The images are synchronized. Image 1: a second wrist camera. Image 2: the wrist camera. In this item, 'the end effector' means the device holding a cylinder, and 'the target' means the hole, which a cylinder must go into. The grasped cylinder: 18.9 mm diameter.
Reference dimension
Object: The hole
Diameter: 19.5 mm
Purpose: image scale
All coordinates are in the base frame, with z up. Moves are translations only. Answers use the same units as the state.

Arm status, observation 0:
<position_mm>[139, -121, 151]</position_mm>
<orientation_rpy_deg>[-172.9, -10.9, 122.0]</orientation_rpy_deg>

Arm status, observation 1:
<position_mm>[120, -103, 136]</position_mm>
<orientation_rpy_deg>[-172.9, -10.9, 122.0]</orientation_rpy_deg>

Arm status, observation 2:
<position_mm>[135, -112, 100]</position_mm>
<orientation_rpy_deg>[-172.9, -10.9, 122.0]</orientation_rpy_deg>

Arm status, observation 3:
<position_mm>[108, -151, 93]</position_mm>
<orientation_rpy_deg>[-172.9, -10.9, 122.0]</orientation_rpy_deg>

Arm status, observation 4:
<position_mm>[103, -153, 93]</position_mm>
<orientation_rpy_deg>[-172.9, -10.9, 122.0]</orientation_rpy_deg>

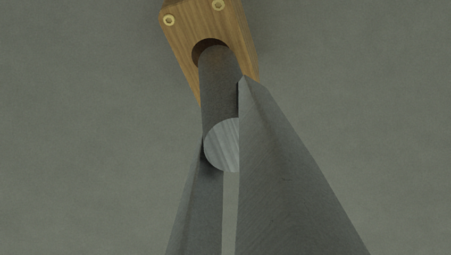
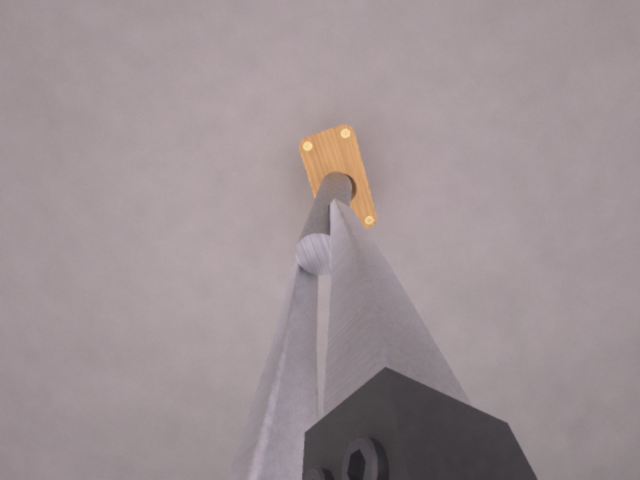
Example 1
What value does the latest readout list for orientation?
[-172.9, -10.9, 122.0]
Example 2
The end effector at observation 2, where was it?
[135, -112, 100]
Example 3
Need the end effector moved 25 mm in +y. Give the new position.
[103, -128, 93]
